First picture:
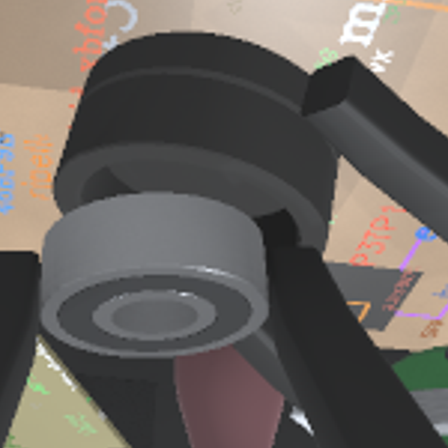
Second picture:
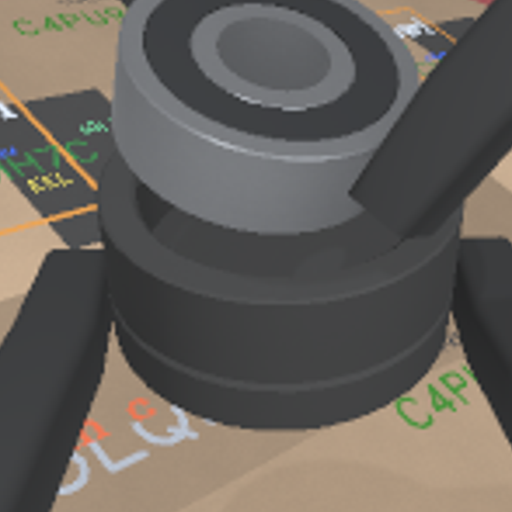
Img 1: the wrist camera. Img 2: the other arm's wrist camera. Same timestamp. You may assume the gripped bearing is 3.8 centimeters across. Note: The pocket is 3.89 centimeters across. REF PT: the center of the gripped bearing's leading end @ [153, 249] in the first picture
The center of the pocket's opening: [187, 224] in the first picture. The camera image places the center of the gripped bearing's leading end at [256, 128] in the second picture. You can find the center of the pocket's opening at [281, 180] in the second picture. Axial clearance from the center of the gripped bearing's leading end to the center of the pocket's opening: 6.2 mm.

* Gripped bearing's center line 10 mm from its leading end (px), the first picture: [154, 302]
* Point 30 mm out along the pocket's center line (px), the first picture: [148, 386]
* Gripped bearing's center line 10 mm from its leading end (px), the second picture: [270, 69]
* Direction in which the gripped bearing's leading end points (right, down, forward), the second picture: [-0.22, 0.67, 0.71]
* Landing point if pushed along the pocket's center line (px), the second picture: [257, 166]
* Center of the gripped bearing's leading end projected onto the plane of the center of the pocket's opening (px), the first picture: [161, 218]
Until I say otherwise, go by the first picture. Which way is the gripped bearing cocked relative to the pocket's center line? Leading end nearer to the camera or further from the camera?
Further
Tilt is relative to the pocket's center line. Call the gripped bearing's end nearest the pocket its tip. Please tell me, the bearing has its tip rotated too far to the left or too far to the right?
Too far to the left.
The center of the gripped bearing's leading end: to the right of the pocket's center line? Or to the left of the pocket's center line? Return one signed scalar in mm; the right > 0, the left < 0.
-4.7
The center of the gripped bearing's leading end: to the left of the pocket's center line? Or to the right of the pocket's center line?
Left
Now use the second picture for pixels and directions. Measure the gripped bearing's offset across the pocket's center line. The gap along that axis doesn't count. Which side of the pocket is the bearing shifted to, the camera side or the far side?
The far side, 3.3 mm.
